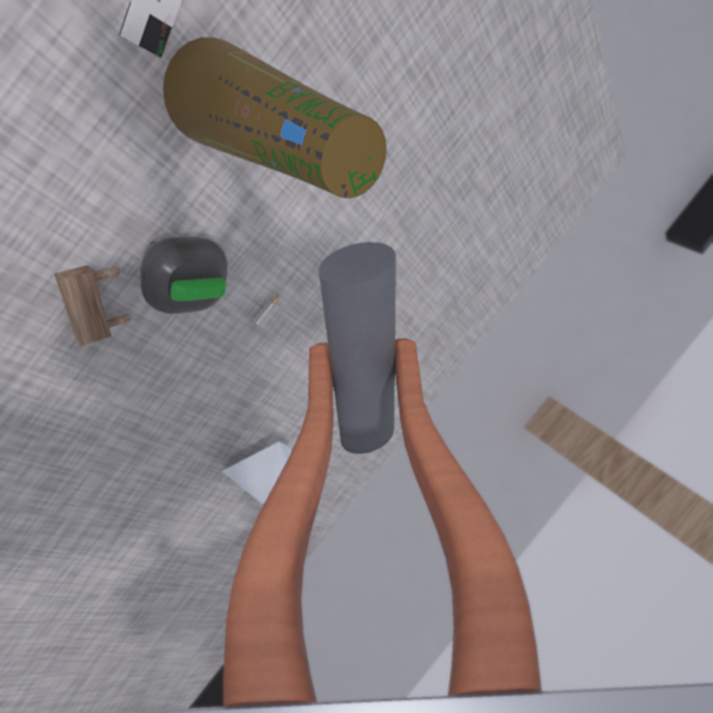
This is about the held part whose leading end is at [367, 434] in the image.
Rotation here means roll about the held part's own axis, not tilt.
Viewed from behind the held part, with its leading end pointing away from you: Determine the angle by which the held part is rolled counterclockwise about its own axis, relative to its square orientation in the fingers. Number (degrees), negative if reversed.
26
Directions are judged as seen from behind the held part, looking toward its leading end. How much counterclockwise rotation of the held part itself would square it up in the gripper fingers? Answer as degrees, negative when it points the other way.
-26
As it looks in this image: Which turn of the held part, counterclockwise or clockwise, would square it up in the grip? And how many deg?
Clockwise, 26°
